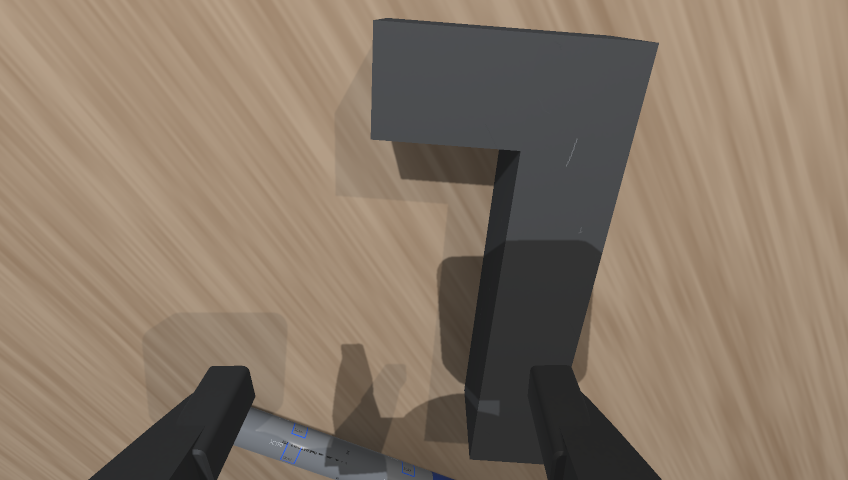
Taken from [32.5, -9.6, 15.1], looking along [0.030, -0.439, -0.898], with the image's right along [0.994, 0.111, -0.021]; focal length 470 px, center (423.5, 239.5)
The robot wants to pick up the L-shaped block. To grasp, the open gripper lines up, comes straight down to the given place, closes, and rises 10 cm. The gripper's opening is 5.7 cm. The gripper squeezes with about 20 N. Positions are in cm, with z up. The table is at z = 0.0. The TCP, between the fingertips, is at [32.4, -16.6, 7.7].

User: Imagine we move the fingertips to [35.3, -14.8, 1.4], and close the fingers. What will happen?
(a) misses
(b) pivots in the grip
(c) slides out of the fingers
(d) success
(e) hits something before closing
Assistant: d
